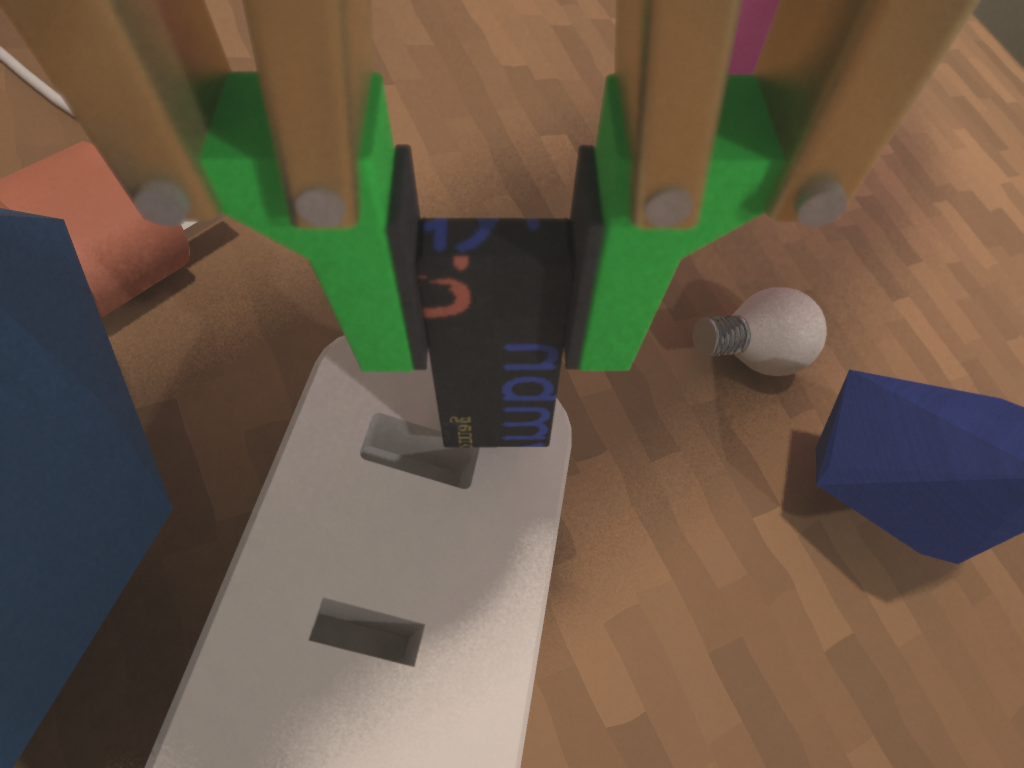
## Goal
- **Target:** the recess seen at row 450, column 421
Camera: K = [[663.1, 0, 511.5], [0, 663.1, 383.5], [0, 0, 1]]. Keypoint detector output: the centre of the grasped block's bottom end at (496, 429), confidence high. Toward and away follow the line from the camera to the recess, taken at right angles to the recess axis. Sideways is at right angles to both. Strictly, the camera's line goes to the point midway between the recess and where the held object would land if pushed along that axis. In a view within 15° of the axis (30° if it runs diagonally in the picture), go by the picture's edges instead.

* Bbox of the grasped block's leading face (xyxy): [447, 413, 545, 446]
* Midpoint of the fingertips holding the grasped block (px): (496, 332)
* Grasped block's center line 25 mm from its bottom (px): (496, 355)
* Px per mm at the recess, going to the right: 5.4
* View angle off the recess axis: 24 deg
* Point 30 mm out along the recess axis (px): (457, 374)
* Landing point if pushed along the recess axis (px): (490, 438)
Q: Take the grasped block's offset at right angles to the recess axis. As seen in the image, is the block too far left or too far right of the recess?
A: Too far right
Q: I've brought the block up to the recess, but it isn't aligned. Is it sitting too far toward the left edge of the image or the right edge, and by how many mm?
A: The right edge, 10.3 mm
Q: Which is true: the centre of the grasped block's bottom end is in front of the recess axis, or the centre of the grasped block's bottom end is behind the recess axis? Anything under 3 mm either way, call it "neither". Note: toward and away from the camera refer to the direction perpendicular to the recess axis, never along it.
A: Behind
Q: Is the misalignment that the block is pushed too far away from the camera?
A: Yes
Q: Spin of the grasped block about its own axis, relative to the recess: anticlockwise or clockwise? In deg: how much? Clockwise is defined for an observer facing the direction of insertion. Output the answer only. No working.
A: 12 deg anticlockwise
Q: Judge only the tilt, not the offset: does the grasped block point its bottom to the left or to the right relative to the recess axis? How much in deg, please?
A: 16 deg right
